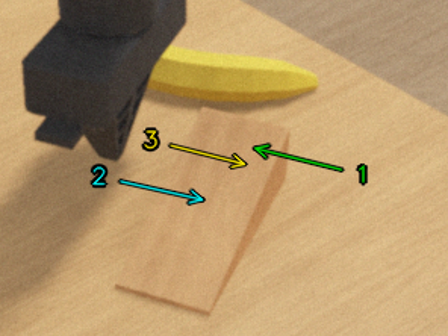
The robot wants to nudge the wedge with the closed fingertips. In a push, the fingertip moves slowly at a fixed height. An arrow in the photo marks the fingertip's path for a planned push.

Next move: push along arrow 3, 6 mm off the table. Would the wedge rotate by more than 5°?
Yes.
